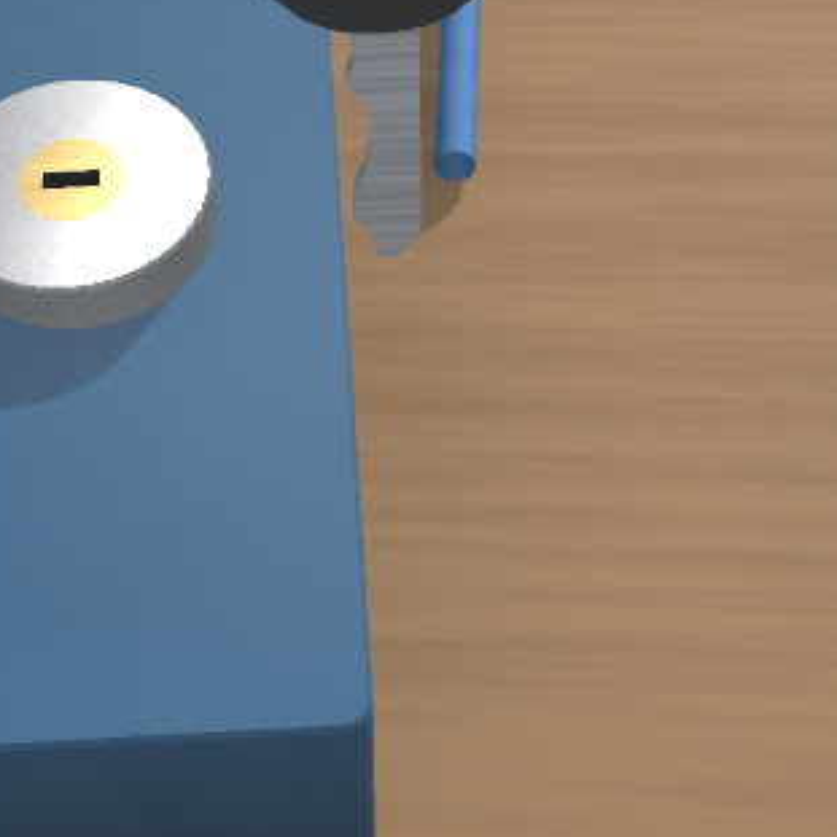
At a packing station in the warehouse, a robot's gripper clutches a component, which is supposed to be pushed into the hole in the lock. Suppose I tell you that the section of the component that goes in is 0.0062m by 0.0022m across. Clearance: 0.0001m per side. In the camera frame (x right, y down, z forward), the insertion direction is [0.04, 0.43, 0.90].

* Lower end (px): (388, 247)
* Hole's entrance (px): (70, 179)
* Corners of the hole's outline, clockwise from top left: (42, 173), (99, 169), (99, 185), (41, 189)
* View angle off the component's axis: 42°
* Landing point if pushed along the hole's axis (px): (388, 357)
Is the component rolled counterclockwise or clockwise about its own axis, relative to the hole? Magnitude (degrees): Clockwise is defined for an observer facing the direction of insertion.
3° clockwise
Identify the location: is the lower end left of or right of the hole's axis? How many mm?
31.3 mm right
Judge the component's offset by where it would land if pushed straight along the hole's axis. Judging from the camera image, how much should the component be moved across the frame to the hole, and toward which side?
31.3 mm toward the left
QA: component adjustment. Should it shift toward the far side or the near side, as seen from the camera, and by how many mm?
Far side, 30.4 mm
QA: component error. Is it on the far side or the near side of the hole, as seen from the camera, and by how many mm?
Near side, 30.4 mm
